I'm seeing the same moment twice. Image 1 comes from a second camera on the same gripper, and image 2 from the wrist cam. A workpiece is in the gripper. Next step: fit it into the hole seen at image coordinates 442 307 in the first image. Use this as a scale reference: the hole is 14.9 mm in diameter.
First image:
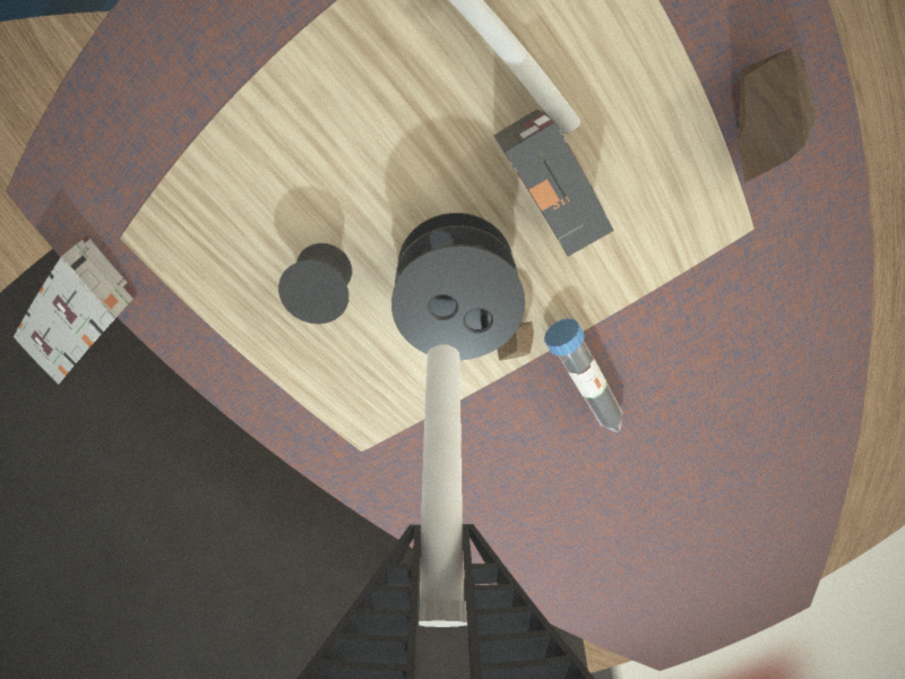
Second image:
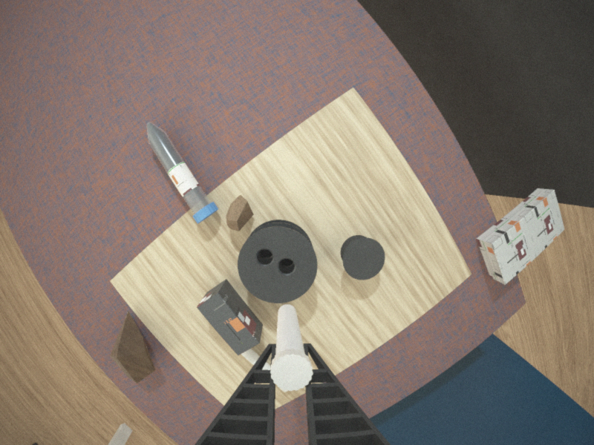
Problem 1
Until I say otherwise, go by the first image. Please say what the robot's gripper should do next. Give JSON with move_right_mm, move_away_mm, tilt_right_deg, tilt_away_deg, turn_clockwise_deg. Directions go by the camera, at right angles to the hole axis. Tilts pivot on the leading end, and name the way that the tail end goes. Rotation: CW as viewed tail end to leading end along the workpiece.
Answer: {"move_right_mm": 0.2, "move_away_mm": 17.3, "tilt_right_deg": 1, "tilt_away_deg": -12, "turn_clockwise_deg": 0}
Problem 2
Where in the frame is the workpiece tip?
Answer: [443, 353]
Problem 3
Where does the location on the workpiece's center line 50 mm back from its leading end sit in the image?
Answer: [442, 461]
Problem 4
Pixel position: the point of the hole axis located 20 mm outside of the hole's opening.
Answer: [443, 328]
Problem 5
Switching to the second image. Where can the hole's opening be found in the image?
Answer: [286, 266]
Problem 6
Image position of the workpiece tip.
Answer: [287, 312]
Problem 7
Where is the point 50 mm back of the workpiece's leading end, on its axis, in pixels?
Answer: [288, 332]
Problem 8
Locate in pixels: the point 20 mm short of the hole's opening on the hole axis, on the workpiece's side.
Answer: [286, 273]
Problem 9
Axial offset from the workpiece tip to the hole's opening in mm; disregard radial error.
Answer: 63.9 mm
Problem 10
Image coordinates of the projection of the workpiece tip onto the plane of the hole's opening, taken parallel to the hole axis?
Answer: [287, 284]
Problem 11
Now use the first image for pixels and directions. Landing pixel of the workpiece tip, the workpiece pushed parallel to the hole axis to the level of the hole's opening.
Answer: [442, 280]
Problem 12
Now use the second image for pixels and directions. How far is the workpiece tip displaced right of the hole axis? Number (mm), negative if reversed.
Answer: +0.8
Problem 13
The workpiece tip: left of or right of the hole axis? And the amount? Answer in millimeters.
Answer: Right, 0.8 mm
